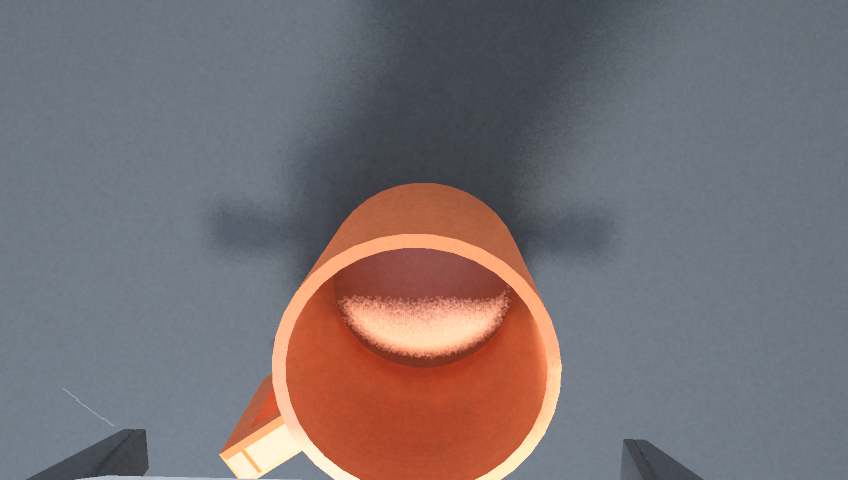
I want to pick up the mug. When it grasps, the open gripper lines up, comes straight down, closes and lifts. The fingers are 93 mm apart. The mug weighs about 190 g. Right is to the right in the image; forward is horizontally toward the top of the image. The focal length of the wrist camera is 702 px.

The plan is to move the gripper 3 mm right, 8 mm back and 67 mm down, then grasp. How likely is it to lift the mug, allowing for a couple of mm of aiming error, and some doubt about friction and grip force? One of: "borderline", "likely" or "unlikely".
likely
